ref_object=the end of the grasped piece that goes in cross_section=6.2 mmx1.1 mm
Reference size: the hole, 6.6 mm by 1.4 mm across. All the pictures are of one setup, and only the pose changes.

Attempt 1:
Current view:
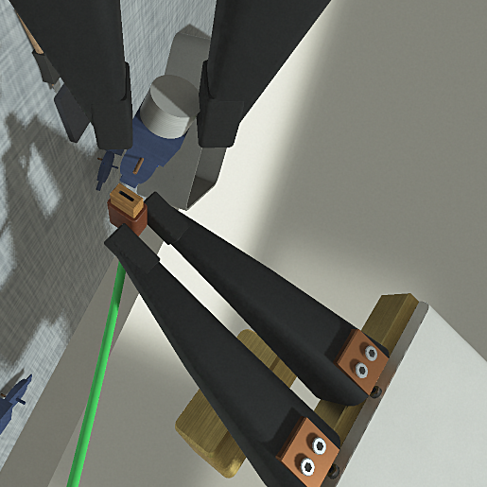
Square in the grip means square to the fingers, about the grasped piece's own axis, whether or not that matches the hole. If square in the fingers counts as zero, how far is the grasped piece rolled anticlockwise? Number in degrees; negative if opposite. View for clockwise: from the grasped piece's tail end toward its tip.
-23

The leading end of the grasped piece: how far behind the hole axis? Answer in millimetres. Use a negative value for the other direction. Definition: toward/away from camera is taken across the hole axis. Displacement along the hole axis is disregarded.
-1

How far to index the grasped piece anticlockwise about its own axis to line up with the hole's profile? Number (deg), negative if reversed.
-13

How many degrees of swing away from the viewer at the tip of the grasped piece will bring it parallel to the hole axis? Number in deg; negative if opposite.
-3

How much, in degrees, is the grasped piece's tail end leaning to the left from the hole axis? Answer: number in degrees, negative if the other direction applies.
-16
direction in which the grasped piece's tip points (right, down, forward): [-0.27, 0.45, 0.85]
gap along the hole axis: 12 mm

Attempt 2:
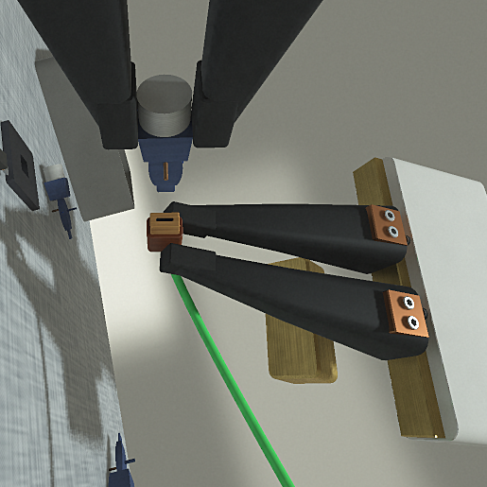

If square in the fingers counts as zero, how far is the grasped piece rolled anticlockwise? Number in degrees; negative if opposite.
0

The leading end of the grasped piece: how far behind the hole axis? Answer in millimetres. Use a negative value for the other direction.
+2

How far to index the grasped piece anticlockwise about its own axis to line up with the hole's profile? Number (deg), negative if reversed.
0

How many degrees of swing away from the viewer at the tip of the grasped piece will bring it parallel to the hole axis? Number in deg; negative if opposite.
+2

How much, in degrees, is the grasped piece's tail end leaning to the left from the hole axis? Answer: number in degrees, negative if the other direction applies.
+1
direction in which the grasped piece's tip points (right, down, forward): [0.05, 0.51, 0.86]
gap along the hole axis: 20 mm

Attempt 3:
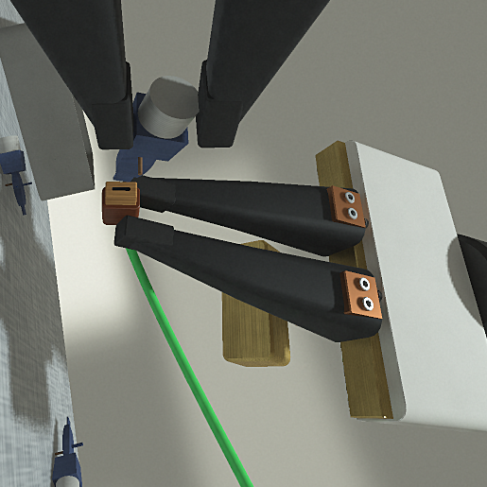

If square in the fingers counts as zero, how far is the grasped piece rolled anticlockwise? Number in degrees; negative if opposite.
0

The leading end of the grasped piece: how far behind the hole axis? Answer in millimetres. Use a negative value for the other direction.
0

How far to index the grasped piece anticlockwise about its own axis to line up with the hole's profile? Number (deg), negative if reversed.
0

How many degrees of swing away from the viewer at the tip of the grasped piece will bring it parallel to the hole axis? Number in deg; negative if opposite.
-1

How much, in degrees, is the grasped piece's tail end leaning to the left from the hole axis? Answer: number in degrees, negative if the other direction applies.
-15
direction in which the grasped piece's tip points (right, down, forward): [-0.31, 0.42, 0.85]
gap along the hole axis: 7 mm

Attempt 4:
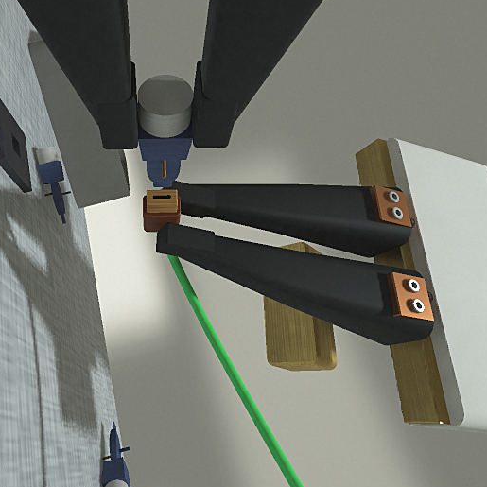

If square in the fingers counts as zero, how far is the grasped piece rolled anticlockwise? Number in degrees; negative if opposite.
0

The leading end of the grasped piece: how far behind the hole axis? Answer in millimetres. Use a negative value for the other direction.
0

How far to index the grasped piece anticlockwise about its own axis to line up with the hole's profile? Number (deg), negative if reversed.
0

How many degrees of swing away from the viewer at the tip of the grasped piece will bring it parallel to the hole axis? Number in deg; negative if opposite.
0

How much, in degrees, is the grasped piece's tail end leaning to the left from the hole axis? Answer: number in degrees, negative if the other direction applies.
0
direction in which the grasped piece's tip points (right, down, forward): [0.02, 0.47, 0.88]
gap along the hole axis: 9 mm

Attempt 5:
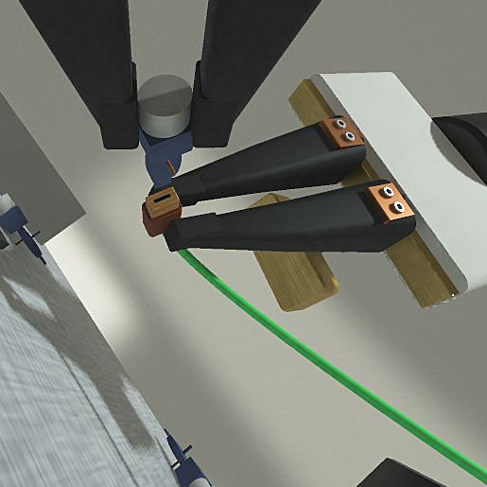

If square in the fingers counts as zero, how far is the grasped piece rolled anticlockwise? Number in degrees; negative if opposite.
+23

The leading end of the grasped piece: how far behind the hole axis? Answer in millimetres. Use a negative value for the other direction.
0

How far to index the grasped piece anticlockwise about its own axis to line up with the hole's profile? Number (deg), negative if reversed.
0

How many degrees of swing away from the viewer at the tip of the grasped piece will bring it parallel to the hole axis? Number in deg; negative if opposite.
0

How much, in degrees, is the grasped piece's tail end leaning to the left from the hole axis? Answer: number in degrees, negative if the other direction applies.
0
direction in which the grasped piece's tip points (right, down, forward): [0.02, 0.46, 0.89]
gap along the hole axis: 11 mm

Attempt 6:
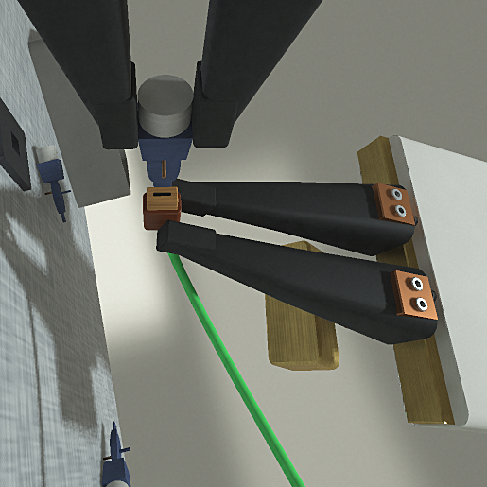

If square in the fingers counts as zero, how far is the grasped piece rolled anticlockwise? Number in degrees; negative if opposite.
0

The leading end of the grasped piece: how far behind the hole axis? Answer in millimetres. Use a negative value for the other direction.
0

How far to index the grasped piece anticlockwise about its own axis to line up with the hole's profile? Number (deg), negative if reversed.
0

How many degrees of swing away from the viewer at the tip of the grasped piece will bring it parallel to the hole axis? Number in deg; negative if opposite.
0

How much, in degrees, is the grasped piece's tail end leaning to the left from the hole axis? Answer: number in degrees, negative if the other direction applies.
0
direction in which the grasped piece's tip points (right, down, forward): [0.02, 0.47, 0.88]
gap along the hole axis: 7 mm

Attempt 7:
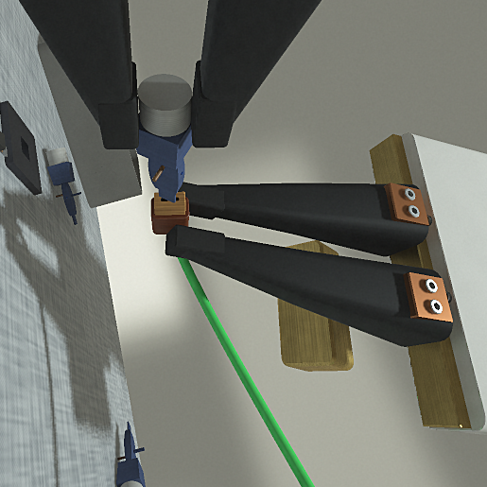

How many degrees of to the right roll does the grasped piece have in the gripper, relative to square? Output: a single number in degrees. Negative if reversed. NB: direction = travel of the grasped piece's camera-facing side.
-30

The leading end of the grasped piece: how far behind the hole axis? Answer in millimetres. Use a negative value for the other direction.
-3

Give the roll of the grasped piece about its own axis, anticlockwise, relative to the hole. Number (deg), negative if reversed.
-30

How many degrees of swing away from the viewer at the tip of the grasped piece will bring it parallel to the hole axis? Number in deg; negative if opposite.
+8

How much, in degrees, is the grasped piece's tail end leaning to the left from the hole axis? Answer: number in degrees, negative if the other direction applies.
0
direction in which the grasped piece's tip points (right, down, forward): [0.05, 0.57, 0.82]
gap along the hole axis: 7 mm

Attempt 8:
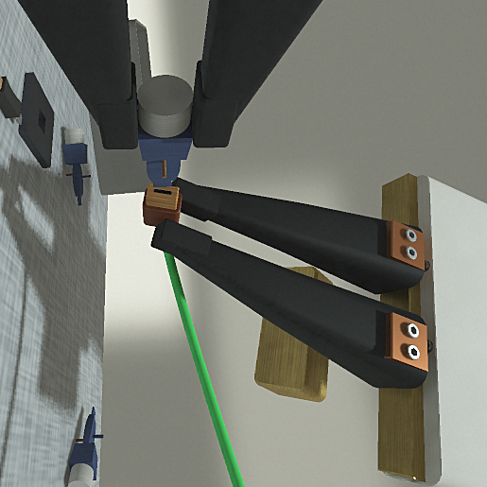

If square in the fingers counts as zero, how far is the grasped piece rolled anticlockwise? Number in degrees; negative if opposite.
+1

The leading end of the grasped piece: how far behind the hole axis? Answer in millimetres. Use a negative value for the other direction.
-1

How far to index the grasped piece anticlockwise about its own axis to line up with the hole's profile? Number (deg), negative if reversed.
-12

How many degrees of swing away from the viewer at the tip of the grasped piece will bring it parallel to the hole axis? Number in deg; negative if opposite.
0

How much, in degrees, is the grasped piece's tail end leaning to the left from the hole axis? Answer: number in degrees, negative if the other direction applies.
0
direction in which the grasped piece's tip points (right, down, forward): [0.02, 0.47, 0.88]
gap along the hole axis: 7 mm
